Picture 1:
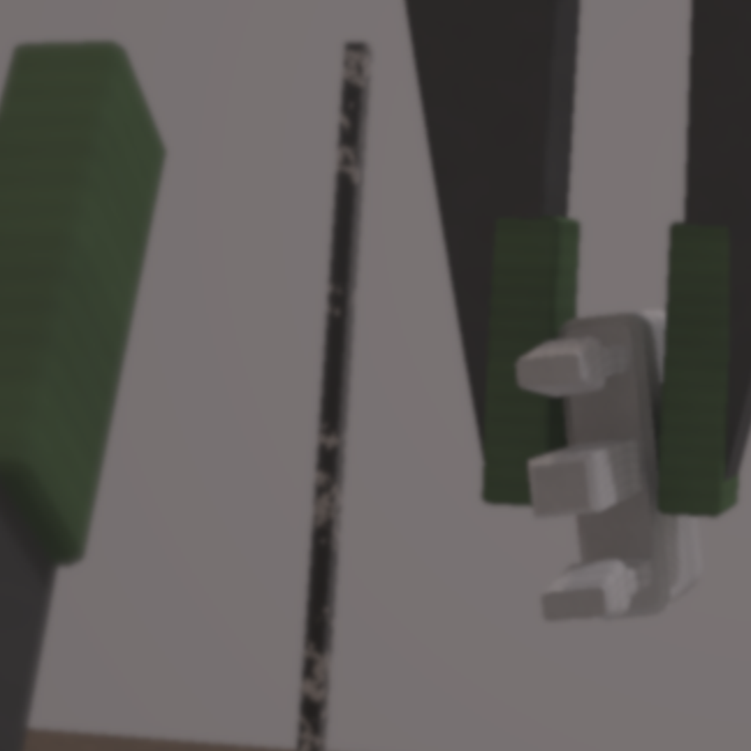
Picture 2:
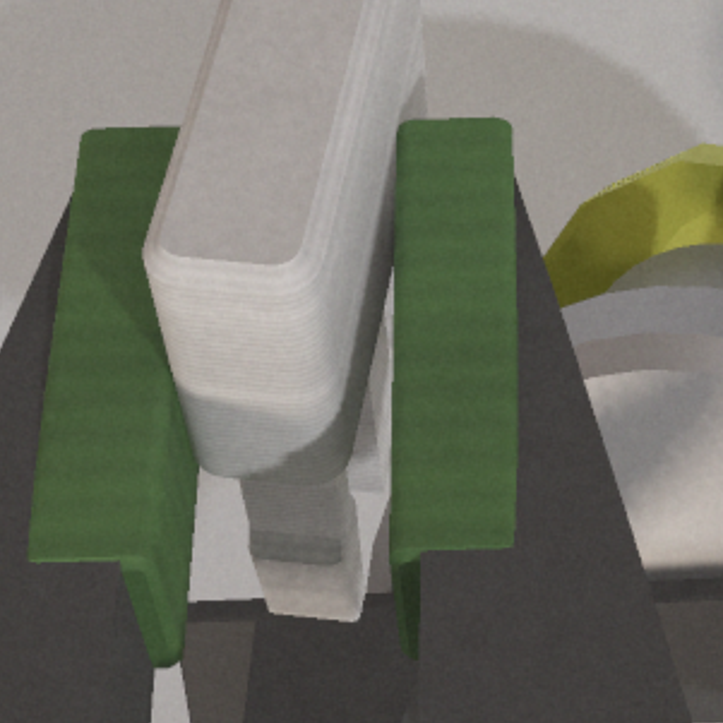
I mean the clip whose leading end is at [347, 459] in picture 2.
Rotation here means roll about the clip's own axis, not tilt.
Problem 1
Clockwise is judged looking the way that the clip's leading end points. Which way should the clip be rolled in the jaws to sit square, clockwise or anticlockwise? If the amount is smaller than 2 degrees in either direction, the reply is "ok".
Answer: anticlockwise
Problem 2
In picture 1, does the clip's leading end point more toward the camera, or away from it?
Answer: toward
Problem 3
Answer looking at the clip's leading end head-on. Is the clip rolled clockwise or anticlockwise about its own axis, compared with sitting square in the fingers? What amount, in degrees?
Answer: 9.0 degrees anticlockwise
